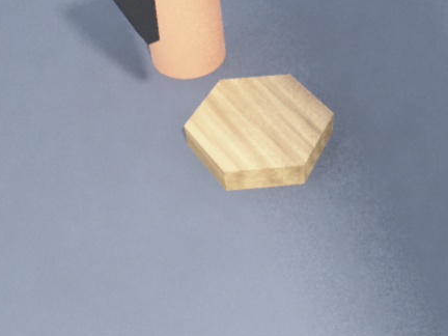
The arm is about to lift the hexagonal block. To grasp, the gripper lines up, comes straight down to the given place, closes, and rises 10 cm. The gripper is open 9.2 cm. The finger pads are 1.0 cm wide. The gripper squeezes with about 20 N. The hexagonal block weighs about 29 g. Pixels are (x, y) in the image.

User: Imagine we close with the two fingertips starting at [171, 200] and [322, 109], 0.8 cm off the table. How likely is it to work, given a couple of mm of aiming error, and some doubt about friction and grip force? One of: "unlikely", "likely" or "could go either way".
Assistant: could go either way
